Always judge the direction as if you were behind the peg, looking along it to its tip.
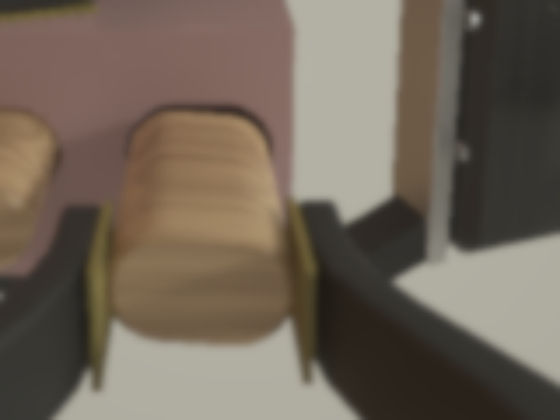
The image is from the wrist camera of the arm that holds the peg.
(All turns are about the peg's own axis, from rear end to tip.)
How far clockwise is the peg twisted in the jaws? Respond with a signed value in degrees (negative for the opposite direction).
6
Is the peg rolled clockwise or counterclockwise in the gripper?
Clockwise
